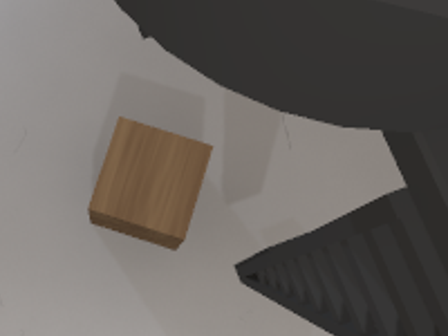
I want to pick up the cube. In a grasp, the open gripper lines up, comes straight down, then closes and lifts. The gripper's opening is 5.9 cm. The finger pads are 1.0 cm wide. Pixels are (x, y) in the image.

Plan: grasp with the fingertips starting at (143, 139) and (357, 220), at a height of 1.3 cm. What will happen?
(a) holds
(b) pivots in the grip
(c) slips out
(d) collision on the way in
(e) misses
d
